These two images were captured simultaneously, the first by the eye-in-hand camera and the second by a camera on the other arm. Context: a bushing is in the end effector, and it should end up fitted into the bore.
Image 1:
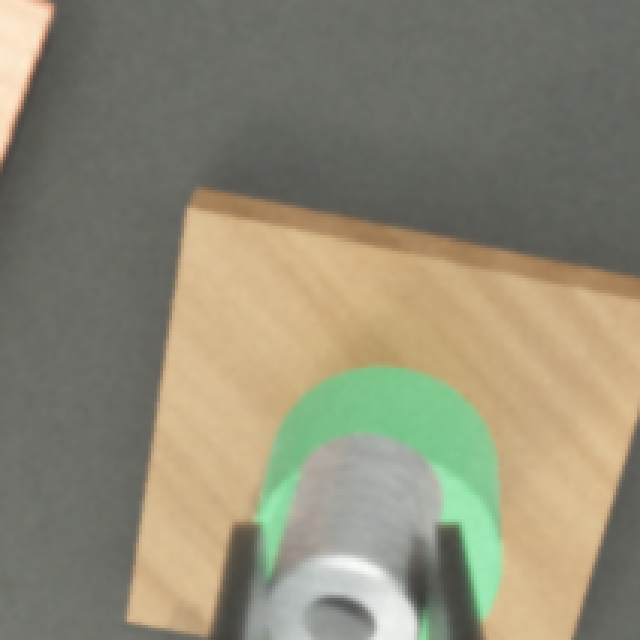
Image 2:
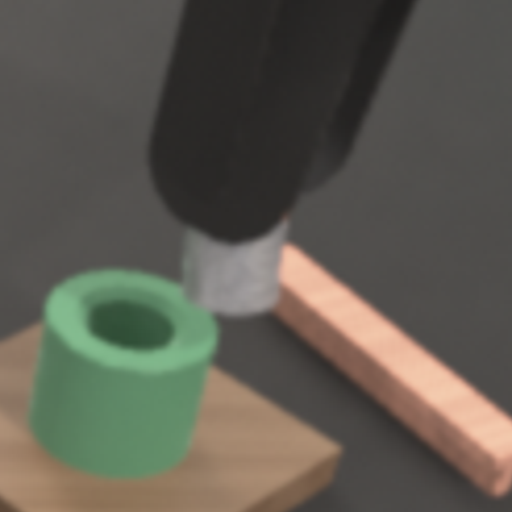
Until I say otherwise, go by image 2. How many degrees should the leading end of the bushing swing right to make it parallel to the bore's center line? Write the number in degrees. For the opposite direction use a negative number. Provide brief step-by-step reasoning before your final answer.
Leading end at [229, 294]
10 mm back along its center line: [235, 234]
If it were straight, that would be at [243, 240]
The difference has a component of 8.5 px left
At about 6.71 px/mm, that's 8.5 / 6.71 = 1.3 mm
Its rear end leans asin(1.3 / 10) = 7° that way, so its leading end points right
Answer: -7
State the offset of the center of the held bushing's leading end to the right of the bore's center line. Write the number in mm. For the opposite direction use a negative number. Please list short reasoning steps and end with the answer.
Leading end at [229, 294], bore at [131, 317]
Gap along the axis ≈ 12.0 mm
Pushed straight in, it lands at [214, 356]
Its miss has a component of 88.7 px right
Scale that way ≈ 6.28 px/mm
Offset = 88.7 / 6.28 = 14.1 mm
Answer: 14.1
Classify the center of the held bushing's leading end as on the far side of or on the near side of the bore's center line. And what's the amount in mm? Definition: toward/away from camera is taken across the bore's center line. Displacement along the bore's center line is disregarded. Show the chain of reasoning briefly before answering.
Image 2: leading end at [229, 294], bore at [131, 317]
Image 1: leading end at [370, 493], bore at [375, 565]
Let g be the gap along the axis, d the offset away from image 2's camera, and s the offset to the right in image 2
s ≈ 14.1 mm
In image 2 it looks 6.5 mm out along the axis: 0.83 g + 0.56 d - 0.02 s = 6.5
In image 1 it looks -1.1 mm across the axis (right is positive): -0.9 d - 0.45 s = -1.1
Solving: g = 12.1 mm, d = -5.8 mm
Answer: 5.8 mm to the near side
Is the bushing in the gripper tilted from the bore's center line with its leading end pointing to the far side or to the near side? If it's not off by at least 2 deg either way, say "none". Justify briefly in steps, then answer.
If it were straight, the bushing would be seen about 57° from end-on
It's seen about 66° from end-on
Its rear end leans 66 - 57 = 9° to the far side, so its leading end points to the near side
Answer: near side
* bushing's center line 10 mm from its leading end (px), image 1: [355, 558]
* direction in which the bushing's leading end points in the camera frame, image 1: [0.12, -0.61, 0.78]
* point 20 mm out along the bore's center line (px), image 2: [153, 213]
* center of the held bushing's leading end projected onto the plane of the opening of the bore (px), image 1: [375, 441]
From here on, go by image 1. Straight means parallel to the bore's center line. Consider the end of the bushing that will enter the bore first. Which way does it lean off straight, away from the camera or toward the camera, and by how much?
Toward the camera, 11°
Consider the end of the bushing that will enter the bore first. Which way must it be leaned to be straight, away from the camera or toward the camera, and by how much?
Away from the camera, 11°
